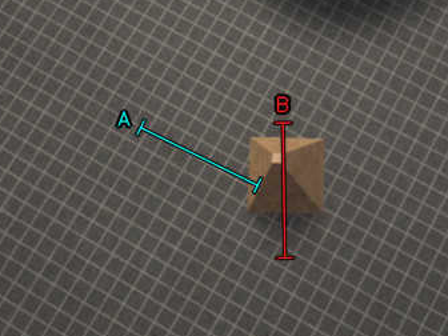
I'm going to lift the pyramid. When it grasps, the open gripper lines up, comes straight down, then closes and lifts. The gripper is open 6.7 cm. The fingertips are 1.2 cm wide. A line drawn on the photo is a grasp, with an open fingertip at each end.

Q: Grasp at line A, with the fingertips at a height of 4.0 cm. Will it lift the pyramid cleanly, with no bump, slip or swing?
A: No.
